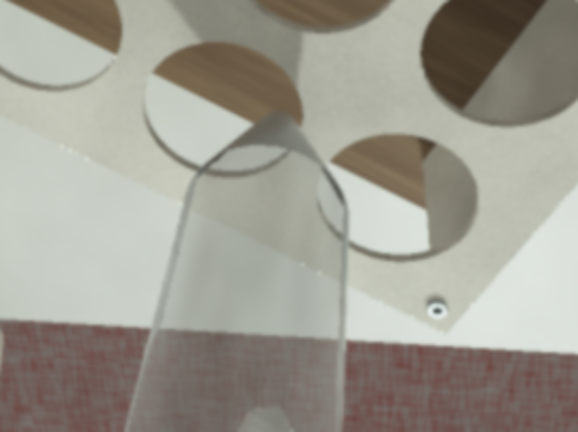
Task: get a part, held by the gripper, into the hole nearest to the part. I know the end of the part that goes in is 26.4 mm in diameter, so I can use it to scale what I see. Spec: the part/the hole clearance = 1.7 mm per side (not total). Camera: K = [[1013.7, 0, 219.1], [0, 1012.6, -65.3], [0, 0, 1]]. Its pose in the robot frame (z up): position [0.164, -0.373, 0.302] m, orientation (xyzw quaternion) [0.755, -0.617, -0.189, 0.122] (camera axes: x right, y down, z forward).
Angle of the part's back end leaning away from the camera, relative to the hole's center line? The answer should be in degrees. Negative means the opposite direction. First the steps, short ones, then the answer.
If it were straight, the part would be seen about 36° from end-on
It's seen about 36° from end-on
Its back end leans 36 - 36 = 0°
Answer: 0
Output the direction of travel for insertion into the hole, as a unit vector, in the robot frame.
[0.00, 0.00, -1.00]
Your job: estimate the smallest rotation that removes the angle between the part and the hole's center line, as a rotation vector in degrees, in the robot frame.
[0, 0, 0]
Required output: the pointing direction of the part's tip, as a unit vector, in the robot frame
[0.00, 0.00, -1.00]
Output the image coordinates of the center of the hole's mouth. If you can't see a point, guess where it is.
(221, 112)
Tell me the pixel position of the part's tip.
(278, 126)
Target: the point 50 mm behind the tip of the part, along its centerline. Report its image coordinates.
(247, 341)
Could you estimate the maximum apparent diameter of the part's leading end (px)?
37 px
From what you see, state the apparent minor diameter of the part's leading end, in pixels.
30 px
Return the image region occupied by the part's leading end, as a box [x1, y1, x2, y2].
[260, 111, 296, 141]
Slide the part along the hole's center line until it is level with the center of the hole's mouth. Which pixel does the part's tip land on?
(279, 120)
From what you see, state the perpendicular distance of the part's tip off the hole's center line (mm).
10.5 mm
